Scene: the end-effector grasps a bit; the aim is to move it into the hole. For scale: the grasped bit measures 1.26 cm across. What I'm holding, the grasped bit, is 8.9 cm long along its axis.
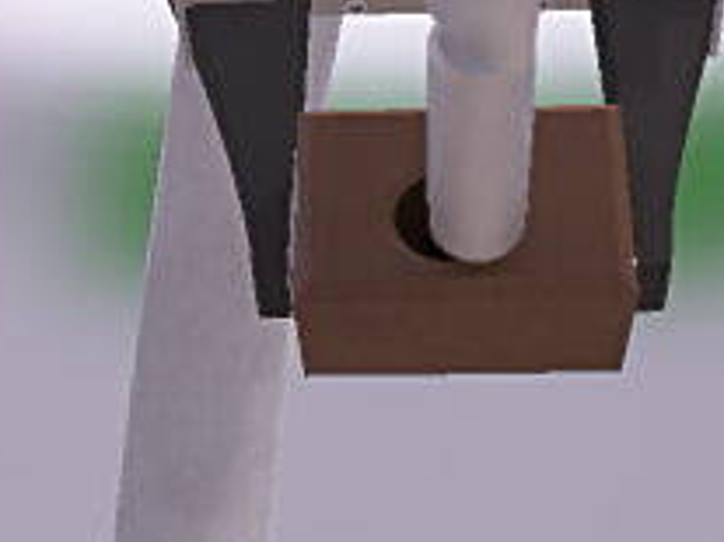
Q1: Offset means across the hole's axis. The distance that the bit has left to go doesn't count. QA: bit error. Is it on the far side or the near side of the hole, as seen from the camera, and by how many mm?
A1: Near side, 2.6 mm
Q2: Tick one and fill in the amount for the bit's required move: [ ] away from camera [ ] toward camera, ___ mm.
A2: Away from camera, 2.6 mm
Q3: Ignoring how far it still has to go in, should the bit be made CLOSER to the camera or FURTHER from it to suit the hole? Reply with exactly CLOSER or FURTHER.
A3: FURTHER
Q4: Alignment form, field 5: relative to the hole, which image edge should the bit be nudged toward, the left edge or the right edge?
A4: Left edge
